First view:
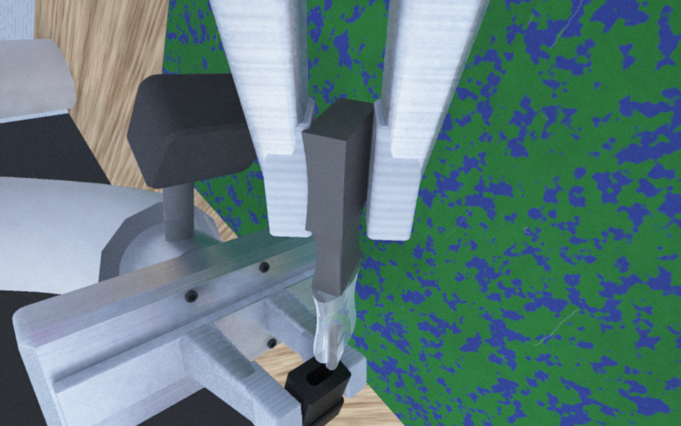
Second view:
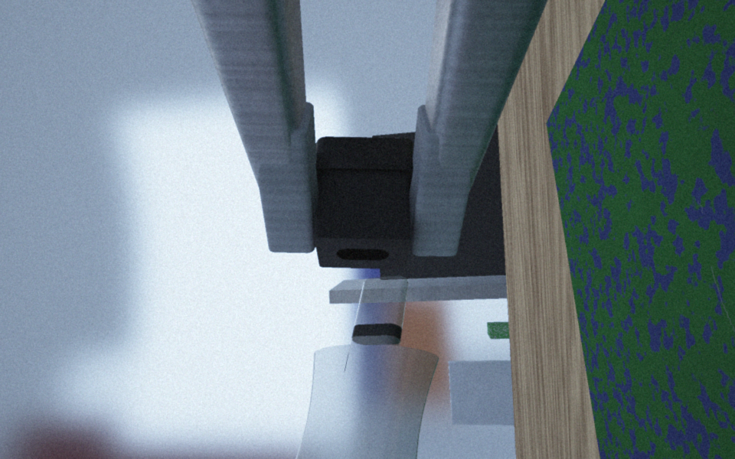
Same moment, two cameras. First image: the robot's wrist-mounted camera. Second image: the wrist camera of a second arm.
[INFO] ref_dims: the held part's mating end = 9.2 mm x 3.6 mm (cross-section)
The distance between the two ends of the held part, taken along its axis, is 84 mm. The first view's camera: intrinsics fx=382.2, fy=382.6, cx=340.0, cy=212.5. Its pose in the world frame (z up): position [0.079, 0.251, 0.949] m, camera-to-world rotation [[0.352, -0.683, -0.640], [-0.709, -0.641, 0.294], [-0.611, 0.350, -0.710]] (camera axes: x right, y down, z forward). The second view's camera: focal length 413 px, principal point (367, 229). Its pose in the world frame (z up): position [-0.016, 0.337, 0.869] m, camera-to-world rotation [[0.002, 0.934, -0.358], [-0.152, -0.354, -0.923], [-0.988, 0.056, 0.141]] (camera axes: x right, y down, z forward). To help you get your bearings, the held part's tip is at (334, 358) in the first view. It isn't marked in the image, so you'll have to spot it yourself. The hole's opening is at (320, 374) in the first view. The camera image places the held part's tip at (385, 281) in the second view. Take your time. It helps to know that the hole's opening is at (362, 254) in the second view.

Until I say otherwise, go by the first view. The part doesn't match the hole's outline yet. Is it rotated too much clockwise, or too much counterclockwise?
It's rotated too much counterclockwise.
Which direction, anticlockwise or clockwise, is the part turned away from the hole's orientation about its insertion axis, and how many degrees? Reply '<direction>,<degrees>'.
anticlockwise,27.1
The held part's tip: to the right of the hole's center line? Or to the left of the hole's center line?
Right
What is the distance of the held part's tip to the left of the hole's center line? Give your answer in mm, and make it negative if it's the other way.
-2.6
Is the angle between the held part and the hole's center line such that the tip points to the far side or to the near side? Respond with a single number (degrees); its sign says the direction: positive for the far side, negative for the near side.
5.0
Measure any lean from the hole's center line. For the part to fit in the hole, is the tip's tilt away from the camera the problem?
Yes
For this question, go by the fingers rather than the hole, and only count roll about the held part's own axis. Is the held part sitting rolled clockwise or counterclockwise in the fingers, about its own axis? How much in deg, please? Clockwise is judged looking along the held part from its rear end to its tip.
Clockwise, 20.3°
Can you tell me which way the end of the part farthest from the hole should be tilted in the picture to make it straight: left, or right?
Right
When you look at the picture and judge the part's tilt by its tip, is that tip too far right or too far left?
The tip is too far right.
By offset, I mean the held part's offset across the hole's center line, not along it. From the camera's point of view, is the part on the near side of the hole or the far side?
The far side.
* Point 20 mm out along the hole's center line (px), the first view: (333, 337)
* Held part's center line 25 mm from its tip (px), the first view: (336, 309)
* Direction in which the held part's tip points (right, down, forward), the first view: [-0.03, 0.79, 0.61]
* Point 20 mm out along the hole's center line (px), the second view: (360, 355)
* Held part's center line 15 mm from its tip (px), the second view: (372, 355)
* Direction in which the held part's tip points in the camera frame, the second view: [0.18, -0.78, 0.61]
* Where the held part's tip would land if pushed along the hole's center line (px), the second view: (385, 255)
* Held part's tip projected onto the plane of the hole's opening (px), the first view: (331, 367)
